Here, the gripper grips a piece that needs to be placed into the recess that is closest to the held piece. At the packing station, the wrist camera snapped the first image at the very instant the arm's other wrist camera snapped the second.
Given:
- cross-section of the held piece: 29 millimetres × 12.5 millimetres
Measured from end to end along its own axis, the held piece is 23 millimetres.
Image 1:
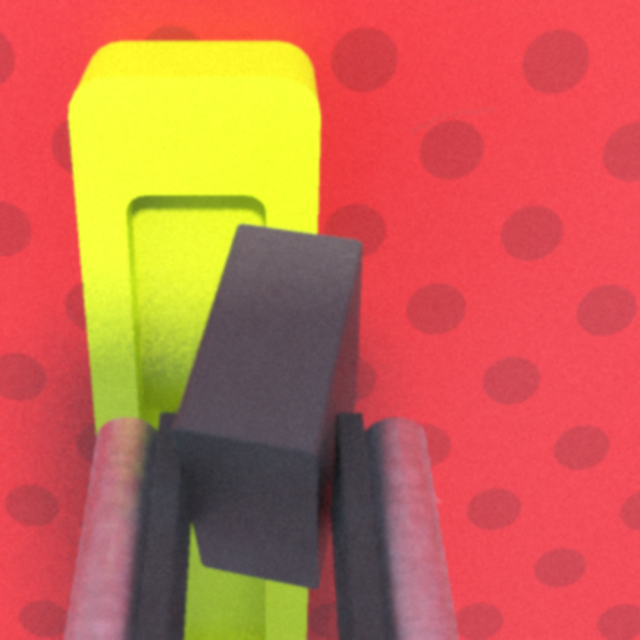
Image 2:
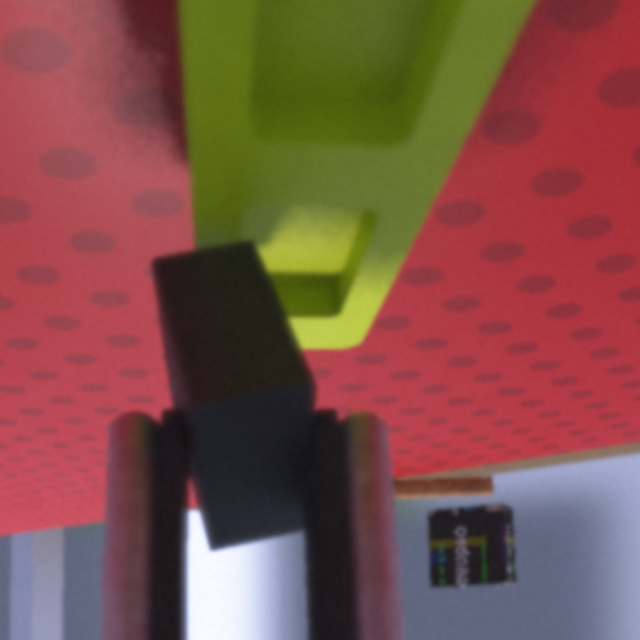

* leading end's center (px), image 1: (301, 318)
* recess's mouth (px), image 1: (199, 322)
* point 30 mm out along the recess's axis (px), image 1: (182, 495)
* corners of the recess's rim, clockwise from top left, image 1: (124, 195), (266, 195), (266, 434), (139, 434)
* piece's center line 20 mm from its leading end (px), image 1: (259, 487)
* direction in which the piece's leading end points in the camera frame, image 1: [0.22, -0.76, 0.61]
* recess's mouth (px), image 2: (299, 270)
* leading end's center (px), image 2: (210, 335)
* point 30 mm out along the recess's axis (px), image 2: (307, 505)
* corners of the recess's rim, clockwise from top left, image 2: (243, 205), (383, 209), (339, 318), (236, 317)
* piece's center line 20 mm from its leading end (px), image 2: (249, 456)
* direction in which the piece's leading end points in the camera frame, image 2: [-0.23, -0.81, 0.54]
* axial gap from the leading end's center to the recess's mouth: 7.2 mm
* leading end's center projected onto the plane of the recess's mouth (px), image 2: (210, 285)
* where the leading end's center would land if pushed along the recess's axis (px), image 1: (299, 286)

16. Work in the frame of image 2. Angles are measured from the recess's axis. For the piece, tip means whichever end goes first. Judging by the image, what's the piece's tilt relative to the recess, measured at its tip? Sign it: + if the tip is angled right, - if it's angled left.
-14°

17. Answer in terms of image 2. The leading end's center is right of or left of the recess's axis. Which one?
left

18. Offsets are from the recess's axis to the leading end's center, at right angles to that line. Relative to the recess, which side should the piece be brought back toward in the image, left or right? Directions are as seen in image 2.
Right

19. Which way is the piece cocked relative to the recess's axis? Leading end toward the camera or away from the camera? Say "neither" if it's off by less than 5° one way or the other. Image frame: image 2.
away

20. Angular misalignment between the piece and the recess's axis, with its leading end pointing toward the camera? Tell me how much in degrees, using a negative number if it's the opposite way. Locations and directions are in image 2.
-24

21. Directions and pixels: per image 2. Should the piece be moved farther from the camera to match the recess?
No

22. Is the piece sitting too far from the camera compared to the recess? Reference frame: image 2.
Yes
